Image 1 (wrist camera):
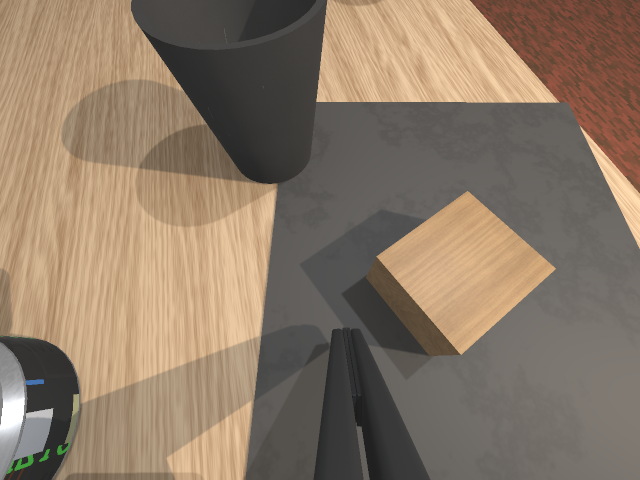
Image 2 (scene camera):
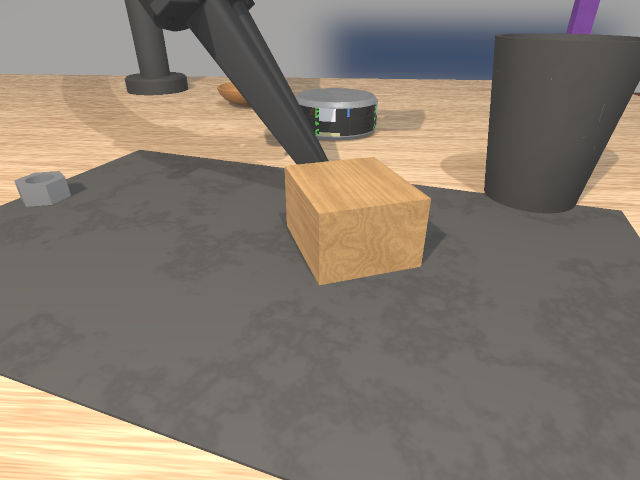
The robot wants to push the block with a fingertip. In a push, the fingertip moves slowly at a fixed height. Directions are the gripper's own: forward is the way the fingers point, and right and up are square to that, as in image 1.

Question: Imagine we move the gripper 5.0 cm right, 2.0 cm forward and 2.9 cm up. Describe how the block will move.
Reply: It slides, and turns clockwise by about 10° (seen from above).
